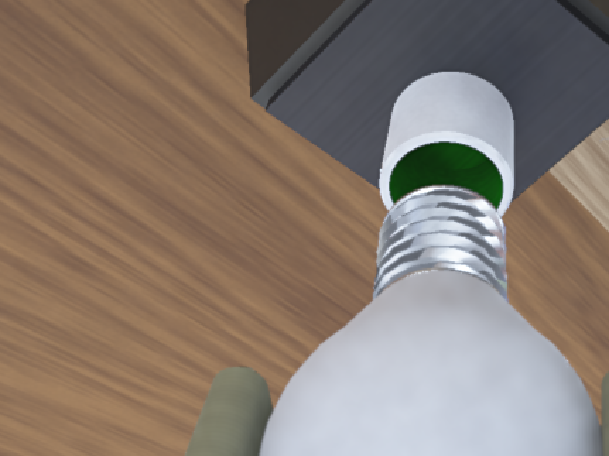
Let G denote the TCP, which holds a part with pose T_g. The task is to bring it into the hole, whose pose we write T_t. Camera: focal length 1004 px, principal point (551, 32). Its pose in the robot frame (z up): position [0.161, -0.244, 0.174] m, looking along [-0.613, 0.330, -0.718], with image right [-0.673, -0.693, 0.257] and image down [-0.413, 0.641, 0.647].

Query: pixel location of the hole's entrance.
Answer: (446, 188)

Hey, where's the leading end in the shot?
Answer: (443, 231)

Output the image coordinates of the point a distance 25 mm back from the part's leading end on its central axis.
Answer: (436, 415)

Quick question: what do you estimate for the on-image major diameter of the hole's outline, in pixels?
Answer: 115 px

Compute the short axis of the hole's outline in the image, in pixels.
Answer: 91 px

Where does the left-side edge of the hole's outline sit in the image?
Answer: (388, 183)

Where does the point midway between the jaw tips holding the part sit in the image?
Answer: (441, 424)

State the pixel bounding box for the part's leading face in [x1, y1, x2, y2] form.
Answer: [381, 183, 503, 277]

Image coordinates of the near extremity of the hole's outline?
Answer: (450, 141)

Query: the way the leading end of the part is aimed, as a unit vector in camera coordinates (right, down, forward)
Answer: [-0.07, -0.48, 0.87]

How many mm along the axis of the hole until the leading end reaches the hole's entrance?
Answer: 18.2 mm

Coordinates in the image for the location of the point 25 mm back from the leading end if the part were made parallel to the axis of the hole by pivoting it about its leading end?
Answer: (425, 416)

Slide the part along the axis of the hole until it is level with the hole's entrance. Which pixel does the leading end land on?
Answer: (452, 137)

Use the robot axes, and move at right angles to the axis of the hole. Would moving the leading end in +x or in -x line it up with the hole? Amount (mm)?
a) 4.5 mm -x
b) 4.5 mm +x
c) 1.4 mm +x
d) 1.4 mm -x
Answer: a

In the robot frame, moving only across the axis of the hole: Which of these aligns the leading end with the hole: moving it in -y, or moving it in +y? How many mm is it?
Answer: +y, 6.6 mm

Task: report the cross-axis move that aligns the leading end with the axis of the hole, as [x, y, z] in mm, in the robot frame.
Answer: [-4.5, 6.6, 1.5]

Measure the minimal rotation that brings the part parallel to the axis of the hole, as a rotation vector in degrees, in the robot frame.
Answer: [-2, 1, 1]

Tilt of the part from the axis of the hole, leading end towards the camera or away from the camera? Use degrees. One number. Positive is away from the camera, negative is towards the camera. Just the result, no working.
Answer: 0

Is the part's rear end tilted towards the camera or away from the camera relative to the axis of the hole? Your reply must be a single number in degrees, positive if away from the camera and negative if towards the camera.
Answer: 0

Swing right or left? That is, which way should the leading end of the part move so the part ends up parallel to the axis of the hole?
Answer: right

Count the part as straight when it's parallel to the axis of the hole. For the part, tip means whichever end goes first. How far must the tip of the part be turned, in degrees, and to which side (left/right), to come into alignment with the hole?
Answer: 2 degrees, right

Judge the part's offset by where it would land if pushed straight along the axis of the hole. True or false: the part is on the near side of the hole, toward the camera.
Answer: True
